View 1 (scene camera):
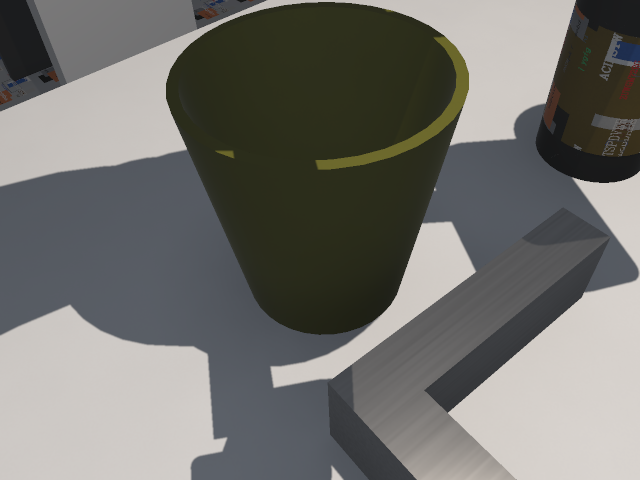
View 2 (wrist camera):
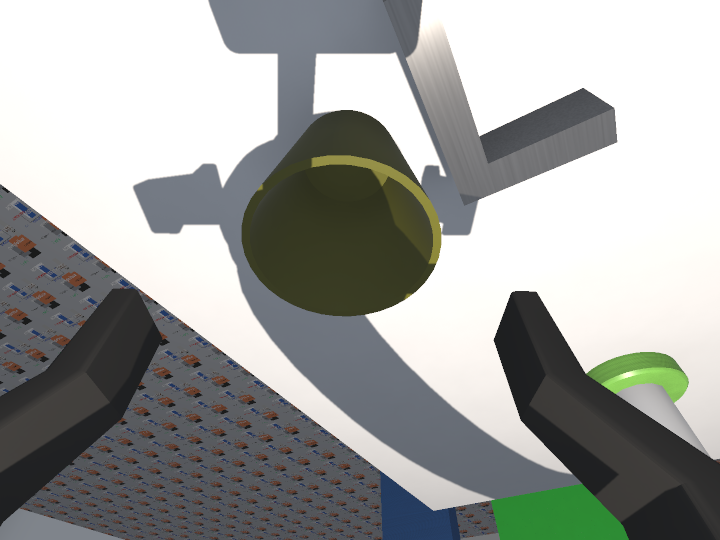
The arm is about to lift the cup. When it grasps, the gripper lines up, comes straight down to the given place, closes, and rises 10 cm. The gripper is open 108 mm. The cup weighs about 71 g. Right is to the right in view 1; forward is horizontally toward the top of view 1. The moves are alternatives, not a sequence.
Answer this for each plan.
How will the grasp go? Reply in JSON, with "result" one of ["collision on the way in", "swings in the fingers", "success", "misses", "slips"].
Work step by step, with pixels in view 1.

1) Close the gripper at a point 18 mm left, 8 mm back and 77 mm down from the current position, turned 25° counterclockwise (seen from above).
Open fingertips: (215, 79) and (416, 256)
Their height above the table: 61 mm
Way in: clear.
The fingers overlap it by 27 mm from their tips.
Width at the pads: 84 mm
Once gripped, the pads press on it head-on.
Weight: about 71 g
Center of mass: (321, 193), 7 mm horizontally from the middle of where it's gripped
The pads can hold that.
Answer: {"result": "success"}

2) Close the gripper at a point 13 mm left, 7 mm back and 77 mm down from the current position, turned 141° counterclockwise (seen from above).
Open fingertips: (215, 272) and (384, 68)
Their height above the table: 61 mm
Way in: clear.
The fingers overlap it by 27 mm from their tips.
Width at the pads: 84 mm
Once gripped, the pads press on it head-on.
Weight: about 71 g
Center of mass: (321, 193), 1 mm horizontally from the middle of where it's gripped
The pads can hold that.
Answer: {"result": "success"}

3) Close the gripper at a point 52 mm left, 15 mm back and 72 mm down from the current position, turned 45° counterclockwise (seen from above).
Open fingertips: (66, 105) and (335, 231)
Their height above the table: 66 mm
Way in: a finger hits the cup at (384, 153).
Answer: {"result": "collision on the way in"}

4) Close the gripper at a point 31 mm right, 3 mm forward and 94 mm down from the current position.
Open fingertips: (402, 85) and (508, 293)
Their height above the table: 44 mm
Way in: clear.
The fingers overlap it by 45 mm from their tips.
They meet a corner or a slope.
That's too steep for friction to hold.
Answer: {"result": "slips"}

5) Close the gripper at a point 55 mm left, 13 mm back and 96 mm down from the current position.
Open fingertips: (185, 117) and (199, 348)
Their height above the table: 42 mm
Way in: clear.
The fingers overlap it by 46 mm from their tips.
They meet a corner or a slope.
That's too steep for friction to hold.
Answer: {"result": "slips"}

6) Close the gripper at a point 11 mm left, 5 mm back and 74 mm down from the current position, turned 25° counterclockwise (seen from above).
Open fingertips: (232, 66) and (442, 239)
Their height above the table: 64 mm
Way in: clear.
The fingers overlap it by 24 mm from their tips.
Width at the pads: 84 mm
Once gripped, the pads press on it head-on.
Weight: about 71 g
Center of mass: (321, 193), 0 mm horizontally from the middle of where it's gripped
The pads can hold that.
Answer: {"result": "success"}
